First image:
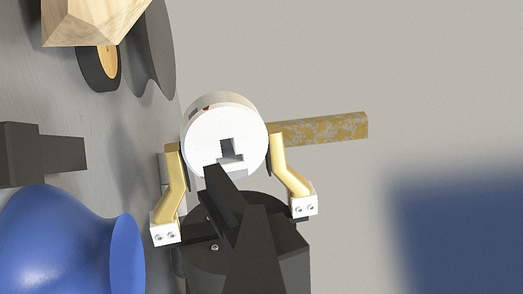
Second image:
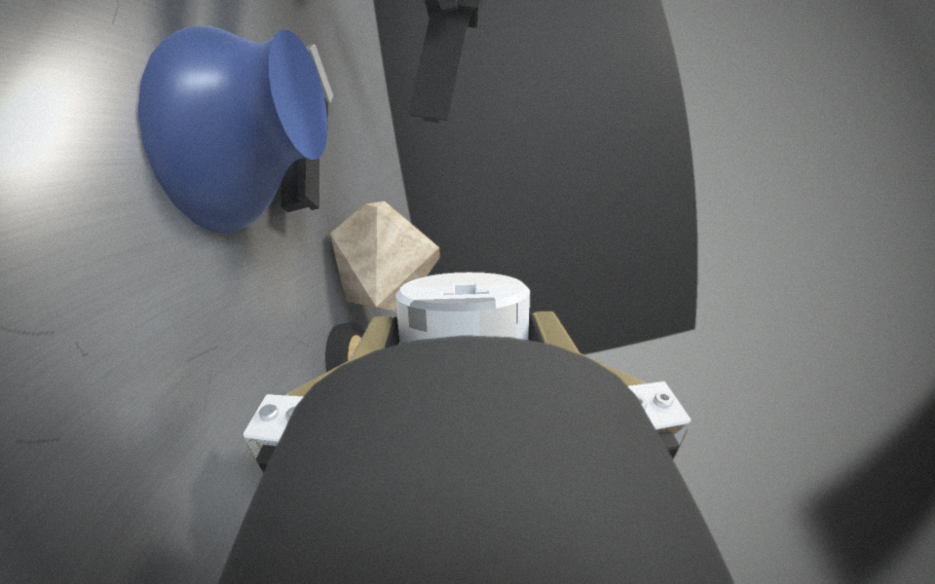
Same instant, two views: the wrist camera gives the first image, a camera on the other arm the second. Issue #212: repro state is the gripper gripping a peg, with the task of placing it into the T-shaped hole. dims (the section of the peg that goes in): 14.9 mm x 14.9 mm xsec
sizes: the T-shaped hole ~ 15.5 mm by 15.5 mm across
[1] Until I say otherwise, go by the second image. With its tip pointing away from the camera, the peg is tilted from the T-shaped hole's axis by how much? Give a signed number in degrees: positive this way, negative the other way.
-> 4

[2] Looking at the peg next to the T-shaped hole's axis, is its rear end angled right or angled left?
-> right

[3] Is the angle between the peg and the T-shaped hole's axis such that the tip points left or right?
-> left

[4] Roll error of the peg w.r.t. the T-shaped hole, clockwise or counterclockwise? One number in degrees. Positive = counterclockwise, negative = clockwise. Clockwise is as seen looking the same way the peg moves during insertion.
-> -1

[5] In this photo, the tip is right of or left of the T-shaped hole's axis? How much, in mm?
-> left, 11.0 mm

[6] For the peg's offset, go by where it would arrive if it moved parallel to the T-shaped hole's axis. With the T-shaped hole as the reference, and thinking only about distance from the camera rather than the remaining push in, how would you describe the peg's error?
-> Further from the camera than the target

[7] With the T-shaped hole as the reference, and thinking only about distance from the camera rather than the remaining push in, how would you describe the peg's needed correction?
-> Closer to the camera
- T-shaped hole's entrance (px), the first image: [228, 151]
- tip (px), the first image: [212, 179]
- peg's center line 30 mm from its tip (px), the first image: [237, 218]
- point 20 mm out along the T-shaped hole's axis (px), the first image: [232, 167]
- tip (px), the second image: [430, 119]
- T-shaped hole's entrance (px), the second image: [464, 288]
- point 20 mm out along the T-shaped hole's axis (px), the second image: [463, 233]
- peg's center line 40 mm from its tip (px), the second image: [448, 29]
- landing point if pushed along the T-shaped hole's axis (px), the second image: [435, 277]
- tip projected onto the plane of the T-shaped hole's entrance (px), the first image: [202, 124]

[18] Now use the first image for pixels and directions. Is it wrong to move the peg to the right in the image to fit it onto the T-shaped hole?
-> No

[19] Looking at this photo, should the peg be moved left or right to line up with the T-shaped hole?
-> It should be moved right.
